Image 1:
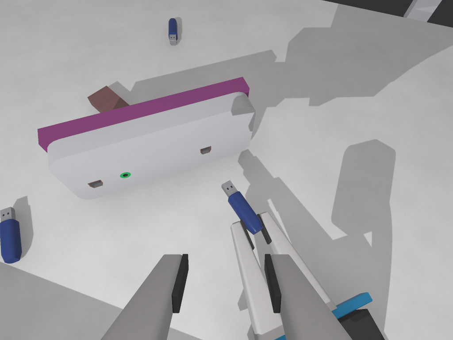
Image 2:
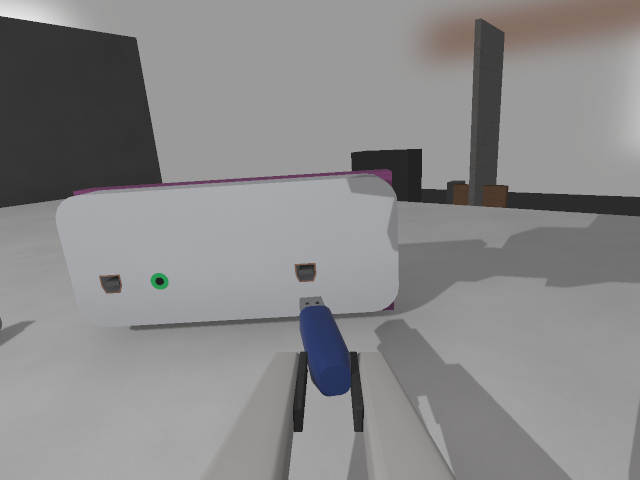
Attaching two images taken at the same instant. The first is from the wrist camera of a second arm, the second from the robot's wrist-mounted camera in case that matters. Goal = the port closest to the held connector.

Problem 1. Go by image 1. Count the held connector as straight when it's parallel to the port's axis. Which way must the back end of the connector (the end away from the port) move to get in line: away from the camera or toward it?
Toward it
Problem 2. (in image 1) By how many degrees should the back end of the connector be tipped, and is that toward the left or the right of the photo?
11°, toward the left.
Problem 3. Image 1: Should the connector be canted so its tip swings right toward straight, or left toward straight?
Right
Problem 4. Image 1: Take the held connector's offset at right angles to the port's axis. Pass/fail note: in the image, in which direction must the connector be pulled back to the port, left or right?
Left
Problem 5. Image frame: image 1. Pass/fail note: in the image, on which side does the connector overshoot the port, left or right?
Right
